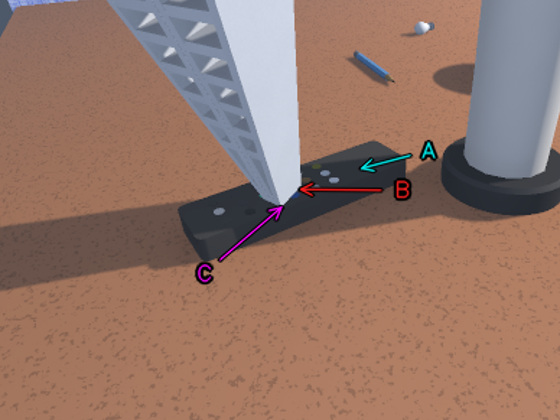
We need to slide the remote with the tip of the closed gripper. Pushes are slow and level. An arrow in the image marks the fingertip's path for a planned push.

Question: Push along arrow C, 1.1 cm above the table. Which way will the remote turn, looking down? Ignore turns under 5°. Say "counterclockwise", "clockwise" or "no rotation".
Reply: clockwise
